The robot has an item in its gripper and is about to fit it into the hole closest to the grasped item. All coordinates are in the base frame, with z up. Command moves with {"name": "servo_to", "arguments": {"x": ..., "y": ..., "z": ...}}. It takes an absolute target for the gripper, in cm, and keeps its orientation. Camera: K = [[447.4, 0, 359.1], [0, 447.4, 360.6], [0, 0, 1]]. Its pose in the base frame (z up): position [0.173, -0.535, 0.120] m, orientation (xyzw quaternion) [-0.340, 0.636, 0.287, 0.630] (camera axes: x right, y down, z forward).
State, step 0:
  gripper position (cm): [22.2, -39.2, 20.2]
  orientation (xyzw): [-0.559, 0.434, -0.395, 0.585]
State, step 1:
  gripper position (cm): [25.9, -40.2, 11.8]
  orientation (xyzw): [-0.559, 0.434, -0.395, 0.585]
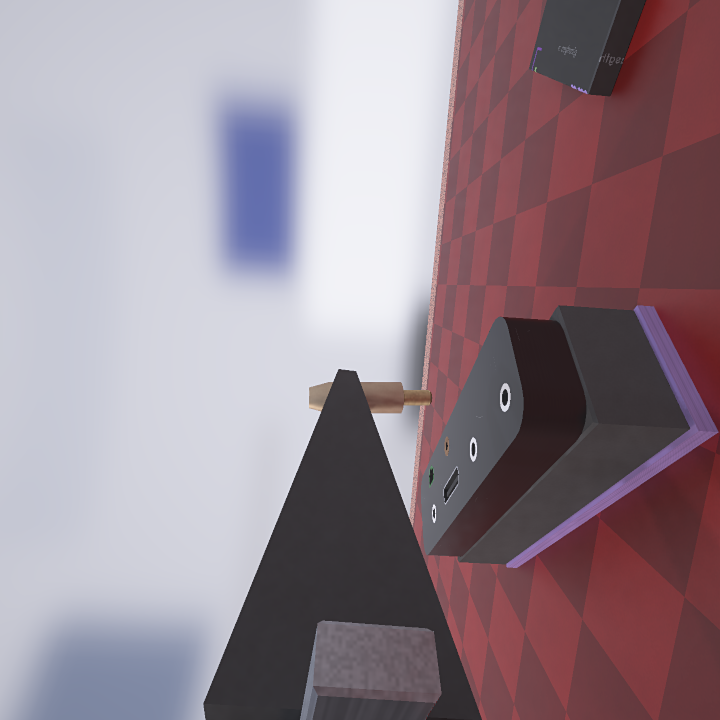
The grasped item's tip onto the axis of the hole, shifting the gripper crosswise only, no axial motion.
{"name": "servo_to", "arguments": {"x": 26.1, "y": -40.1, "z": 11.8}}
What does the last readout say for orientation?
[-0.559, 0.434, -0.395, 0.585]
